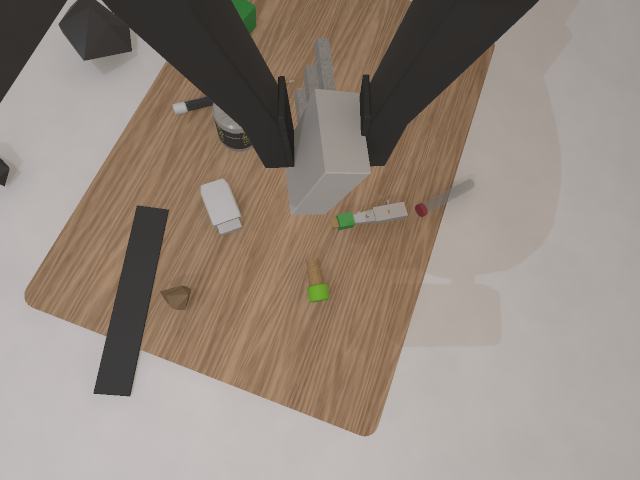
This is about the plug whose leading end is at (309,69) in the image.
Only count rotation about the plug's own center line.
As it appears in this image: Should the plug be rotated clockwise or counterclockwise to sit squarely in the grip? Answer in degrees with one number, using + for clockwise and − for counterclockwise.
-19
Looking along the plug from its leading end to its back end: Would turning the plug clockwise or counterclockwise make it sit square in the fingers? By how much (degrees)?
Clockwise, 19°
